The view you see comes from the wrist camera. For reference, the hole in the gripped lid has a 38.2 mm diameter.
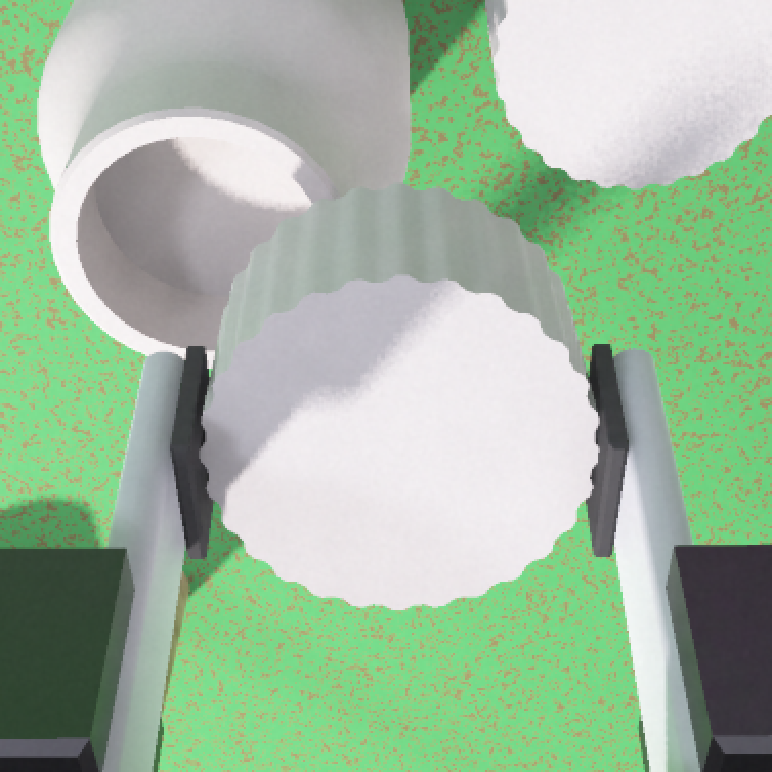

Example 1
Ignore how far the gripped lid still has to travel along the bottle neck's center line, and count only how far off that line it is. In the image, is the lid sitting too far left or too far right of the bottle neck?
Right

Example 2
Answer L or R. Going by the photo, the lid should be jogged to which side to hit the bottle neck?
L

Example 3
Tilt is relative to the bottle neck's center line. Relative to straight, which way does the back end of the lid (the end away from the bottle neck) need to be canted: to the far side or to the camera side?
Far side

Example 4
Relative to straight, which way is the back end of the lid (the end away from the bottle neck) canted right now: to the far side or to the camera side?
Camera side

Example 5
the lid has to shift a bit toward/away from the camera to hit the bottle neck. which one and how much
toward, 5.3 mm

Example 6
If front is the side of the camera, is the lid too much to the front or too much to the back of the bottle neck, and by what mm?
Too much to the back, 5.3 mm.

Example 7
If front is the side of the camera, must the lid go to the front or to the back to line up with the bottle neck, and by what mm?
To the front, 5.3 mm.
